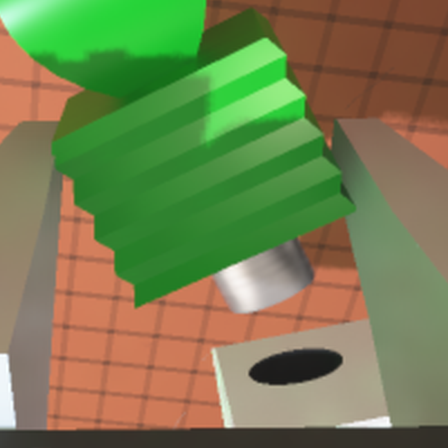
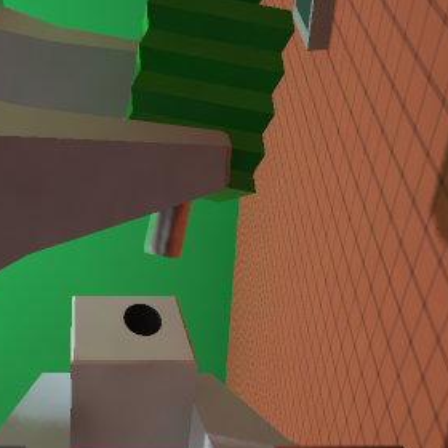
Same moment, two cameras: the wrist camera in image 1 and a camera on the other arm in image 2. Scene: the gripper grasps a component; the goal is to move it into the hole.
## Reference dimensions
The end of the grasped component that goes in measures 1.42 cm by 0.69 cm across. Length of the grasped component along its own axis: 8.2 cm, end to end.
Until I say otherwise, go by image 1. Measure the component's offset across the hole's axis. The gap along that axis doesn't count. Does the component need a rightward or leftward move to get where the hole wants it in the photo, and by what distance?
Rightward, 2.1 mm

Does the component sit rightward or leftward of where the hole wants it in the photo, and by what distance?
Leftward, 2.1 mm

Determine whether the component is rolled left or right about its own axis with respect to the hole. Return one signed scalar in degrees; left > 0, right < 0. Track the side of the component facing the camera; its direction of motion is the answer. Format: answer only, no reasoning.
+3.8

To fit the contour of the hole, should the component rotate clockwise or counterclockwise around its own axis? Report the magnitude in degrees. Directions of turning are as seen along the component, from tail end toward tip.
counterclockwise, 3.8 degrees

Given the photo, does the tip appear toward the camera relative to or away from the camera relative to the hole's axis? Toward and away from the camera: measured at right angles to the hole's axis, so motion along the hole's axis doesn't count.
away

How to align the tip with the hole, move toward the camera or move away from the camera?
toward

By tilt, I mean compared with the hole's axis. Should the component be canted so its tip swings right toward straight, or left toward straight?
Left

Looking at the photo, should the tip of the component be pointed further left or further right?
It should be pointed further left.

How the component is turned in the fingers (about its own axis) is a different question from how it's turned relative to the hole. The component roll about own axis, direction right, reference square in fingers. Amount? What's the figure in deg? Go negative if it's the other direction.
-2.5

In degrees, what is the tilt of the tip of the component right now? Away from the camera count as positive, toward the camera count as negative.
-8.0°

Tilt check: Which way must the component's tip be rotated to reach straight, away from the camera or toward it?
The tip must be rotated 8.0° away from the camera.

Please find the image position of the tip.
(273, 293)

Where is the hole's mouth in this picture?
(295, 366)

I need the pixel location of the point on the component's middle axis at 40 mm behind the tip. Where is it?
(152, 62)

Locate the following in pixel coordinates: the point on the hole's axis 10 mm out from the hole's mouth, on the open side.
(290, 315)

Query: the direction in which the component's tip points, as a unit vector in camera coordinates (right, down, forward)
[0.46, 0.84, 0.29]

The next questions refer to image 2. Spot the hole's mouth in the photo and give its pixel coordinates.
(142, 319)

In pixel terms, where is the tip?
(161, 255)

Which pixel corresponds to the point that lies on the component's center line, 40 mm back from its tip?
(210, 19)

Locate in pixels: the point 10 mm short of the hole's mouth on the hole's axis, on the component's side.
(145, 270)

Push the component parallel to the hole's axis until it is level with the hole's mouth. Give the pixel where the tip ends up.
(156, 315)

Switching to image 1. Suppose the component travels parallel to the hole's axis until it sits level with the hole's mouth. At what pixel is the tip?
(280, 355)

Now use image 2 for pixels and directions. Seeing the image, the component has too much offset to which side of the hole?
The right

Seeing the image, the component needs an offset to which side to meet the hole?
The left

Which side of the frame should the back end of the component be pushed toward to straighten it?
Left
